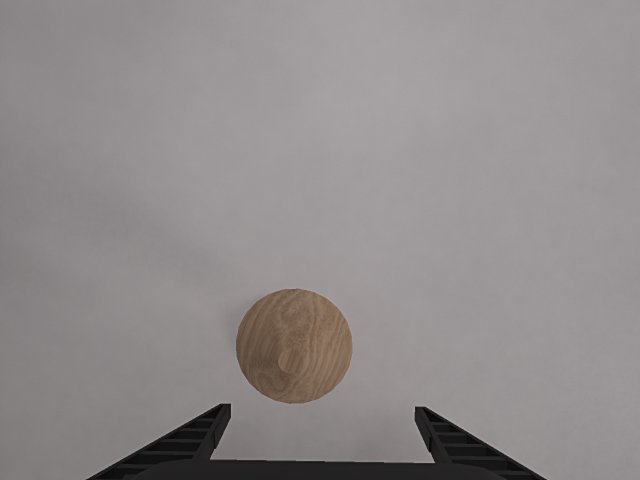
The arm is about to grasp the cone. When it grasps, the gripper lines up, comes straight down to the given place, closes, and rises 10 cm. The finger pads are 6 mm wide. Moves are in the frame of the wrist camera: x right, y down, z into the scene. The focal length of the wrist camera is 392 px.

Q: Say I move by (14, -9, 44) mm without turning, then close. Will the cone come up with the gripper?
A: No.

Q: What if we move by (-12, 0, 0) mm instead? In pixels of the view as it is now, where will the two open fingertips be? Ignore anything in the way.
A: (199, 410) and (383, 413)

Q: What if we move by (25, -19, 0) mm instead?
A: (297, 361) and (481, 363)

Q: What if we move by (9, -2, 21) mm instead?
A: (261, 384) and (422, 386)

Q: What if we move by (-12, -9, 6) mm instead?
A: (202, 381) and (379, 383)
